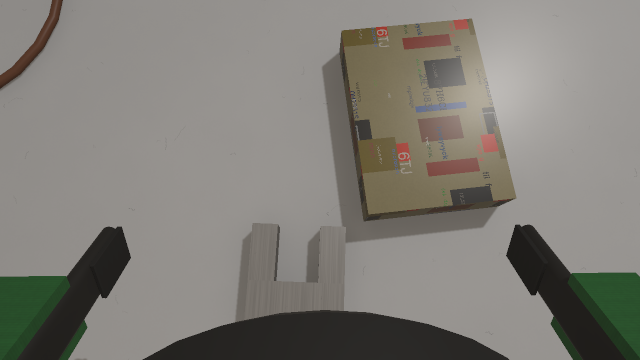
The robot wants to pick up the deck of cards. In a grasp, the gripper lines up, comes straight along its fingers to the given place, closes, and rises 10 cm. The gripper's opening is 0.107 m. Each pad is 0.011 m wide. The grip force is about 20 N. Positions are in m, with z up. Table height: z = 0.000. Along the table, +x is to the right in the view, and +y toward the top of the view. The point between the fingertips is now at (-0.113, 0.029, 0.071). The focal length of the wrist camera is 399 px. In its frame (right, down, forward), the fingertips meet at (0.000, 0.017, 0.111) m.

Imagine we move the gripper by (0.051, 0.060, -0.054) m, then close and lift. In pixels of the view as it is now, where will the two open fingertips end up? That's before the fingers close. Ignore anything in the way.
(312, 122) and (549, 121)

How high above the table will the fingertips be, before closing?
0.017 m

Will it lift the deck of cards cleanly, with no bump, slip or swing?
Yes
